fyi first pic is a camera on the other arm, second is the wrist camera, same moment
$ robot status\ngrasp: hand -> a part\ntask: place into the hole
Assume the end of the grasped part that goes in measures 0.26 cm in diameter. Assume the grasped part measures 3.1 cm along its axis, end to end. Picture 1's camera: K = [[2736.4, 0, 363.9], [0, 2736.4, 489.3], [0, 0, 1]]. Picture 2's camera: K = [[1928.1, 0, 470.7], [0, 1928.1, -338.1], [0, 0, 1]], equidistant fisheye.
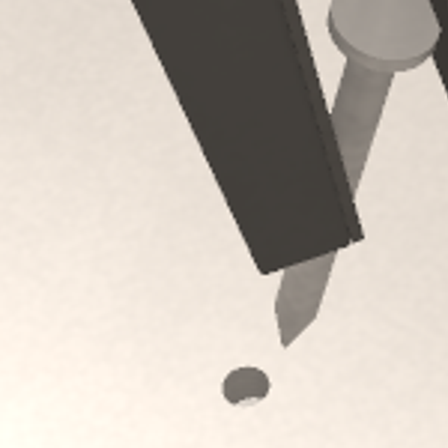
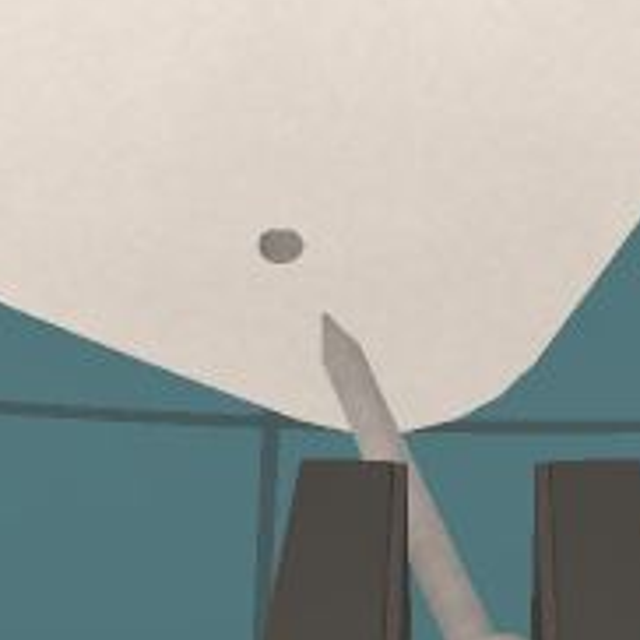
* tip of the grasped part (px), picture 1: [284, 344]
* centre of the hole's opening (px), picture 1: [245, 386]
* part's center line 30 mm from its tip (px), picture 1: [382, 27]
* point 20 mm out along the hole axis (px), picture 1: [206, 194]
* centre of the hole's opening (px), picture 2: [280, 246]
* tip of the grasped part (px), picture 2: [324, 315]
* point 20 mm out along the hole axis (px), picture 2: [282, 449]
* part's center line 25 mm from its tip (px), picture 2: [454, 602]
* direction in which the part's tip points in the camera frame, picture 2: [-0.34, -0.39, 0.86]
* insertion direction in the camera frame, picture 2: [-0.09, -0.33, 0.94]
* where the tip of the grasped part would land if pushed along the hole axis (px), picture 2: [322, 263]
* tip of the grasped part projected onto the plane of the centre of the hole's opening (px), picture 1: [293, 394]
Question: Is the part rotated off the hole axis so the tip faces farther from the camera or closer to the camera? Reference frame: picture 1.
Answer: farther
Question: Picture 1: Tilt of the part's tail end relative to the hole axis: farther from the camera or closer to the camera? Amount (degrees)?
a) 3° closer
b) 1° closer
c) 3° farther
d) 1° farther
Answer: a
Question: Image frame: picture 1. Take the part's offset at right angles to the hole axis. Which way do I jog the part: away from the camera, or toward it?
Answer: away
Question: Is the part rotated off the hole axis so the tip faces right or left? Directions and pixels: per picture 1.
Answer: left
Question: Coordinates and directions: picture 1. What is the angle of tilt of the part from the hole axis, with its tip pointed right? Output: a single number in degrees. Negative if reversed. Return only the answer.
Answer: -15
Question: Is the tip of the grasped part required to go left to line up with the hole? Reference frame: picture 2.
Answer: yes
